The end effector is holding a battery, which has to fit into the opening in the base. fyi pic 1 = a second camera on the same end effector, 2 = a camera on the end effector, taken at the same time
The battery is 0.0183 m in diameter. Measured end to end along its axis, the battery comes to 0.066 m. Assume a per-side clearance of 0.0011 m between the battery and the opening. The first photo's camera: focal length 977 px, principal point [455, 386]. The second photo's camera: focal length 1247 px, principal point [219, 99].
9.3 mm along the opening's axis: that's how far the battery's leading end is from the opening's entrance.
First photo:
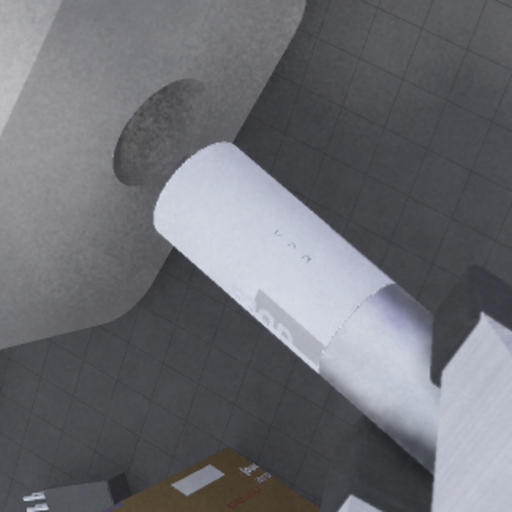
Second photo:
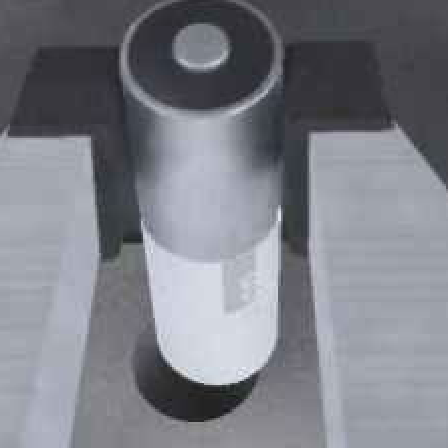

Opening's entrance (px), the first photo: [163, 133]
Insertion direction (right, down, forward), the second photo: [0.03, 0.63, 0.78]
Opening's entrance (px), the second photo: [196, 360]
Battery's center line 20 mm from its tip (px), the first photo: [287, 267]
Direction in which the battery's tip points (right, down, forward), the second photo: [0.03, 0.62, 0.79]
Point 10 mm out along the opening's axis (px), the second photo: [193, 329]
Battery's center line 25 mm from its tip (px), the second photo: [212, 242]

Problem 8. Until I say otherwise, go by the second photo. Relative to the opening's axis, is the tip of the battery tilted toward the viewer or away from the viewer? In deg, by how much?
Away, 1°
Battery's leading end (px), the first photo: [196, 188]
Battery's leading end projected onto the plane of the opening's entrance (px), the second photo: [219, 358]
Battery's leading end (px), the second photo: [217, 330]
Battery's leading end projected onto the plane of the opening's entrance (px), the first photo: [154, 152]

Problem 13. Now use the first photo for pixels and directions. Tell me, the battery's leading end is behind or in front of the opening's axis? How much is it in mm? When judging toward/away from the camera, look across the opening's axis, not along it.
Behind, 1.7 mm

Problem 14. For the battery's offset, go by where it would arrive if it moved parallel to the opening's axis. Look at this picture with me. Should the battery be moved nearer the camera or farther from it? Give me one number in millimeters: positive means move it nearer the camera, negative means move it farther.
+1.7 mm

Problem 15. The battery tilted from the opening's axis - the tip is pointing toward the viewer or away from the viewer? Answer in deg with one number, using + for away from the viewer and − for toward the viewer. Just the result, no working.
1

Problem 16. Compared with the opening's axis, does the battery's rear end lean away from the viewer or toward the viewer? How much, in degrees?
Toward, 1°
